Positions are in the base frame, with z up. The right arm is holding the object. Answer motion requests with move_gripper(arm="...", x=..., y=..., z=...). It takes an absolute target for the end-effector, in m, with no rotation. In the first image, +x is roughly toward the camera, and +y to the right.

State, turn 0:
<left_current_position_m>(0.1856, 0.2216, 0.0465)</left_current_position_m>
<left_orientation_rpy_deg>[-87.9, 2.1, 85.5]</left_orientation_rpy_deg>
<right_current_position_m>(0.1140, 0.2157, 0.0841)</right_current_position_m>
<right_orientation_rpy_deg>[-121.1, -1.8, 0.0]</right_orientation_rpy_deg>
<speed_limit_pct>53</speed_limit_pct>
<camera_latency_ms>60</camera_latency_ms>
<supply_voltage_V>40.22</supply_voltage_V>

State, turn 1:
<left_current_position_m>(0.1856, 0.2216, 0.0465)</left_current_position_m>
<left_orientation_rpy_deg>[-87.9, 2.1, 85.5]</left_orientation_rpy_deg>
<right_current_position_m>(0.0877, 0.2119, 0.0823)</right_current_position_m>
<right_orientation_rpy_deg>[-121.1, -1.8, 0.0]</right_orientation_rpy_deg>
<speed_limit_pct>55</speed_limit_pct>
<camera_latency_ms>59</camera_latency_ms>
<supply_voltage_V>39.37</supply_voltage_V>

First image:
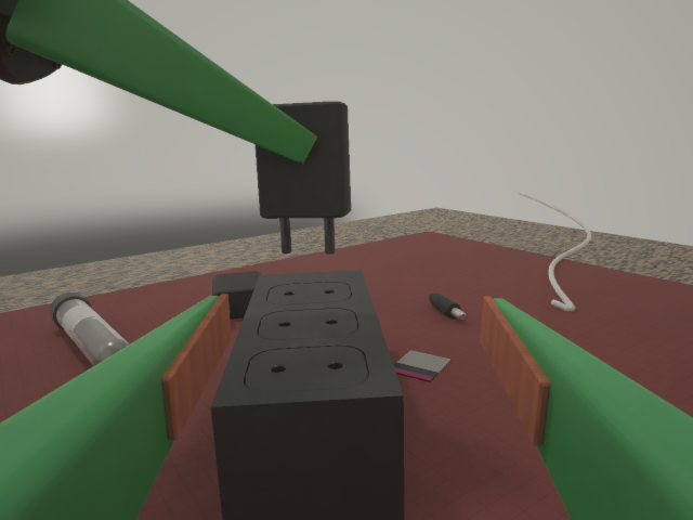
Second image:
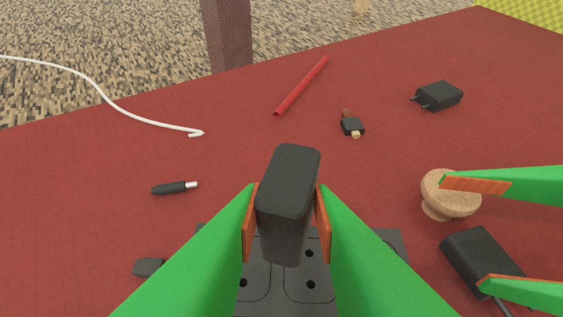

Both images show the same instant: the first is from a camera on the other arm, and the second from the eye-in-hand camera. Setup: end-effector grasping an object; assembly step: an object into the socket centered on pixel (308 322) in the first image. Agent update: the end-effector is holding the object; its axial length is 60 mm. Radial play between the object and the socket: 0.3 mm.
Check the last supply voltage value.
39.37 V
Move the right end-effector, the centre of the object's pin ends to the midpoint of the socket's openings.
move_gripper(arm="right", x=0.1020, y=0.2108, z=0.0567)
